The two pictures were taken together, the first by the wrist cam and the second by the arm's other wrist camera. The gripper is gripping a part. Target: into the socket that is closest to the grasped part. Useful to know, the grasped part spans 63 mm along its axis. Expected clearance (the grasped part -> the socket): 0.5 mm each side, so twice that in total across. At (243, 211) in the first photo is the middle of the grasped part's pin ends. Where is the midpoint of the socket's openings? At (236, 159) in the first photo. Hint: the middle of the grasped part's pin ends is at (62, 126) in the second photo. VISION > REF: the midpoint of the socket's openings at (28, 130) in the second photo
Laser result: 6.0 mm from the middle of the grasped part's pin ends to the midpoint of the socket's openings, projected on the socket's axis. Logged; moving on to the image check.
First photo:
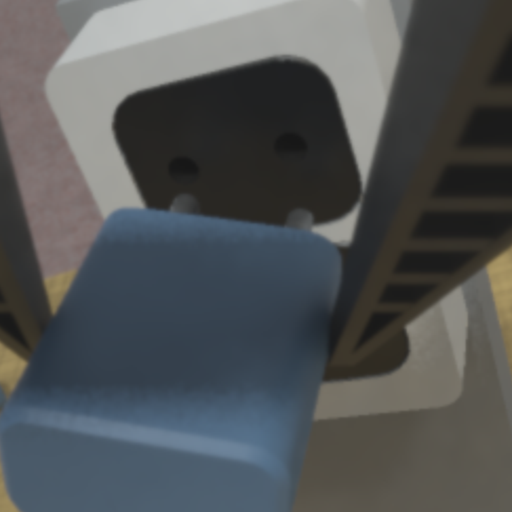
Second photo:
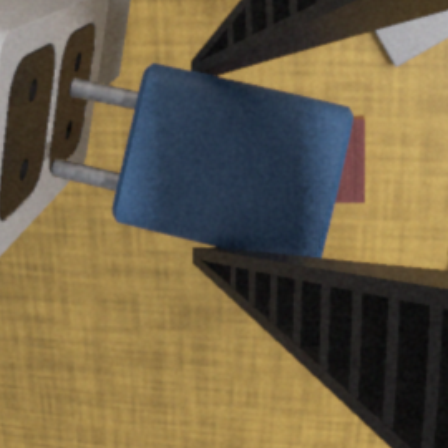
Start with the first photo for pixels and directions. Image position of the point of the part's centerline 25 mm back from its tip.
(209, 302)
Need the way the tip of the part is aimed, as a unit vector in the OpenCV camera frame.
[0.24, -0.66, 0.71]
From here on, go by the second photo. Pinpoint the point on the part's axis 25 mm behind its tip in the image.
(167, 150)
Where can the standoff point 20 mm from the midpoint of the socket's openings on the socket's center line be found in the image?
(113, 149)
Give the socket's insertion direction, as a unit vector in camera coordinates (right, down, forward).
[-0.94, -0.23, 0.23]
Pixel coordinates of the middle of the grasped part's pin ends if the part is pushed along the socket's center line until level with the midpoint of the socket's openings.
(38, 121)
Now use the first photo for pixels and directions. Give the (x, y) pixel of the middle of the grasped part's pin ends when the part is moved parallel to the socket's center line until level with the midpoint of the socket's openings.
(250, 191)
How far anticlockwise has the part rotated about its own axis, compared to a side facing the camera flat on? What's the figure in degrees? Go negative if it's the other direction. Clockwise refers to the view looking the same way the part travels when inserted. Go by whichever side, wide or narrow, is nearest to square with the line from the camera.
15.6
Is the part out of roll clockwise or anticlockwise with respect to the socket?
Clockwise
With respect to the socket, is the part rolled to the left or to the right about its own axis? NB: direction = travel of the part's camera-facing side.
Right
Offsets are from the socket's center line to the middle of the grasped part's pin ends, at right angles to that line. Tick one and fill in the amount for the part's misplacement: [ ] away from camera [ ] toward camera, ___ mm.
Away from camera, 4.7 mm
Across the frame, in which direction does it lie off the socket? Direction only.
right
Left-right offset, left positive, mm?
-4.3 mm
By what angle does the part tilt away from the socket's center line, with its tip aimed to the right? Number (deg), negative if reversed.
0.0
